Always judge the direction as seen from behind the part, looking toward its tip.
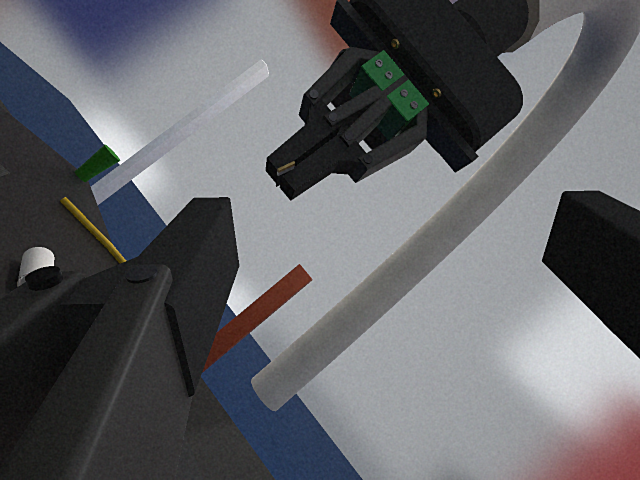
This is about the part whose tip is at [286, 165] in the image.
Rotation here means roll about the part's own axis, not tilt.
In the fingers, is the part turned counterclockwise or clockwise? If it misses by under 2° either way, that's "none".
Counterclockwise

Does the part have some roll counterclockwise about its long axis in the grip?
Yes
